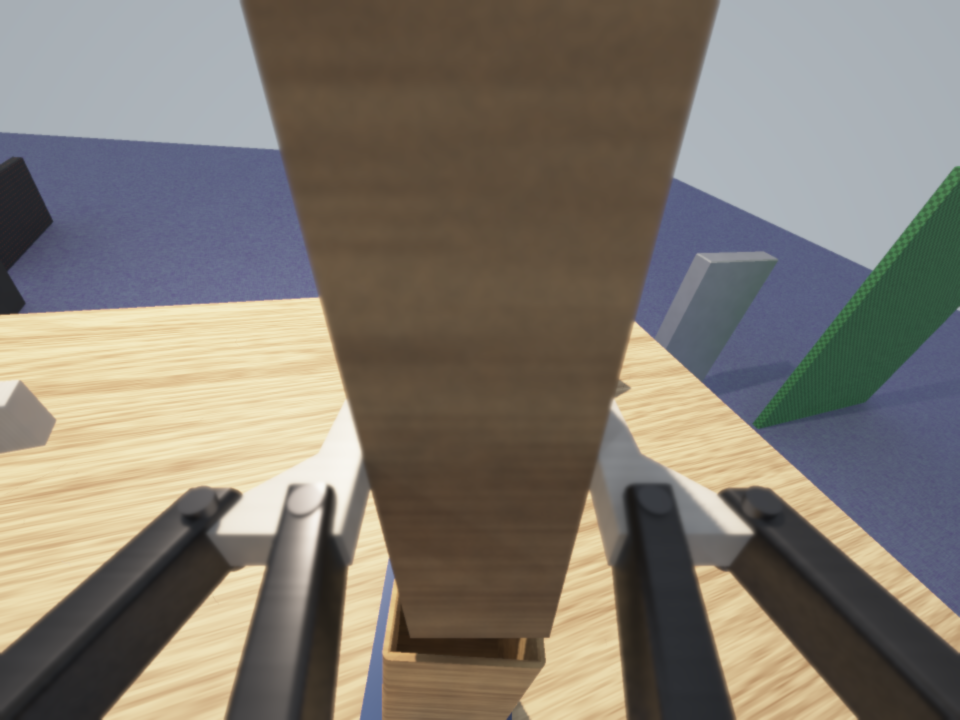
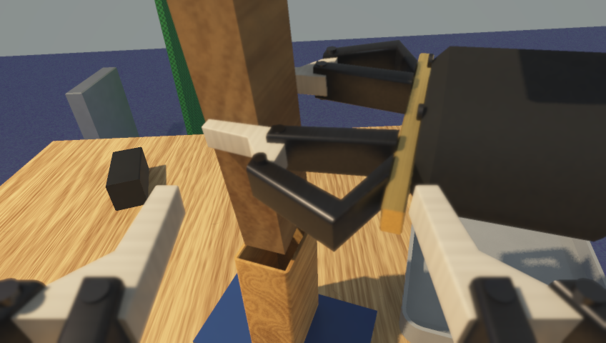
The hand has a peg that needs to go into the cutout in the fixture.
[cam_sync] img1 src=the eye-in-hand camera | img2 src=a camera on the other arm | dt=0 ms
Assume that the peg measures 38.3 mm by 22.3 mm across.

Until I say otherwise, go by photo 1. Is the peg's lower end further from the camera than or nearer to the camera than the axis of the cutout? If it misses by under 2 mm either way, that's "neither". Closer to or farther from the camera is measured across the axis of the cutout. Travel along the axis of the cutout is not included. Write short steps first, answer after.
Photo 1: tip at [480, 596], cutout at [467, 605]
Photo 2: tip at [278, 222], cutout at [277, 235]
Let g be the gap along the axis, d the offset away from photo 1's camera, and s the offset to the right in photo 1
s ≈ 2.9 mm
In photo 1 it looks 3.4 mm out along the axis: 0.38 g + 0.92 d - 0.02 s = 3.4
In photo 2 it looks 6.7 mm out along the axis: 0.73 g + 0.49 d + 0.48 s = 6.7
Solving: g = 6.6 mm, d = 1.0 mm
=> neither
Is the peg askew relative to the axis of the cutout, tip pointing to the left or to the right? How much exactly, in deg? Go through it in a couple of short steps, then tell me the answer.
Tip at [480, 596]
50 mm back along its center line: [480, 498]
If it were straight, that would be at [512, 500]
The difference has a component of 31.1 px to the left
At about 4.49 px/mm, that's 31.1 / 4.49 = 6.9 mm
Its back end leans asin(6.9 / 50) = 8° that way, so its tip points to the right
=> Right, 8°
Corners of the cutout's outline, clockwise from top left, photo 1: [404, 558], [530, 567], [538, 660], [390, 651]
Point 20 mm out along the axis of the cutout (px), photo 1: [476, 575]
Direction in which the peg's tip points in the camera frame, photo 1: [0.00, 0.79, 0.62]
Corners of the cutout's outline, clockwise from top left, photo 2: [271, 207], [313, 216], [285, 270], [238, 257]
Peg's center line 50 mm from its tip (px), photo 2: [264, 150]
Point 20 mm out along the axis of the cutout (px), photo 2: [274, 207]
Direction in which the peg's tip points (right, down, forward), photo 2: [0.10, 0.74, 0.66]
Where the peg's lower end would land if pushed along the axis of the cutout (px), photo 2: [279, 231]
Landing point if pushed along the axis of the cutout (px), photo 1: [476, 606]
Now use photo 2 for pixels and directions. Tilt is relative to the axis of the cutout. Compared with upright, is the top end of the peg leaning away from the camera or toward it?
toward
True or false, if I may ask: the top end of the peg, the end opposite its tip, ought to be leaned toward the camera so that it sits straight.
False
